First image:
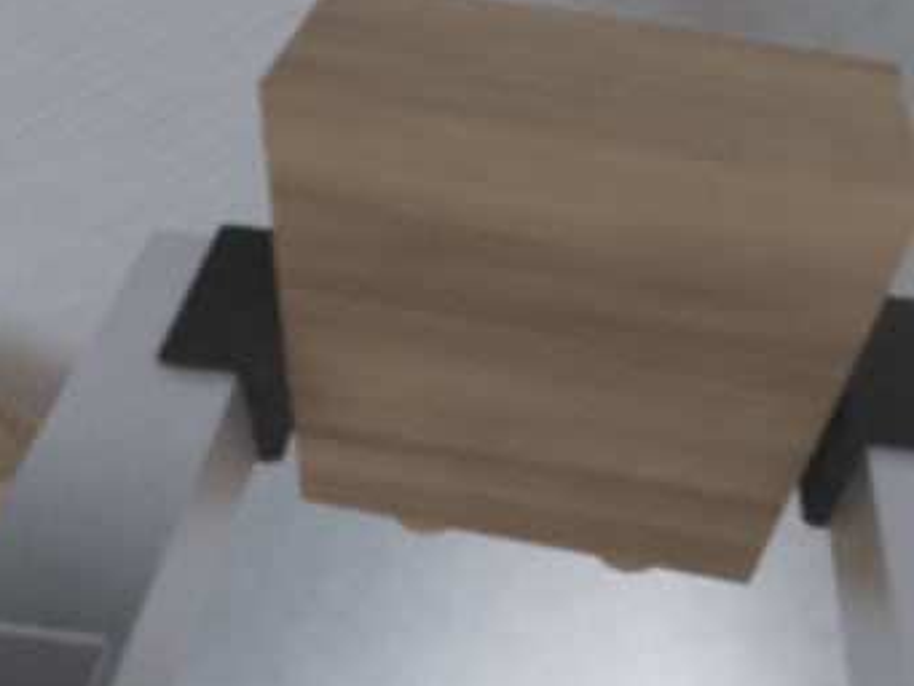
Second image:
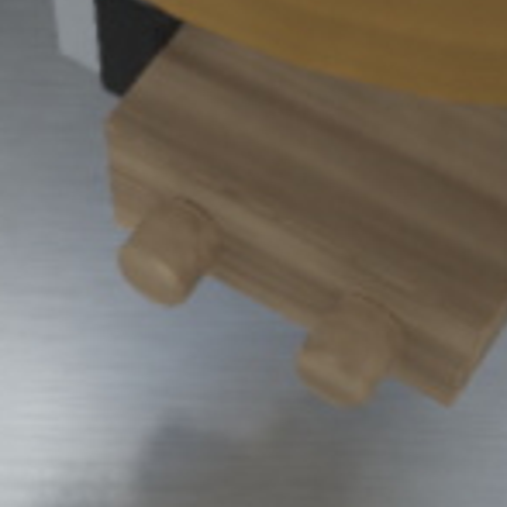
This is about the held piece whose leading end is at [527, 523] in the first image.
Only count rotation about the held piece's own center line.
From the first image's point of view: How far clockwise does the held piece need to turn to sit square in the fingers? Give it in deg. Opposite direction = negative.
-3
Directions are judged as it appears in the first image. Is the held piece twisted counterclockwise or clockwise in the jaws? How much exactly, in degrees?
Clockwise, 3°
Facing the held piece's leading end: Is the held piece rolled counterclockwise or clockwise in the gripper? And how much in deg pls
Counterclockwise, 3°
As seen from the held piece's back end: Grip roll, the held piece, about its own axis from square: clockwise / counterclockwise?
Clockwise
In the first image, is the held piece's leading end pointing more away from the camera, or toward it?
Away
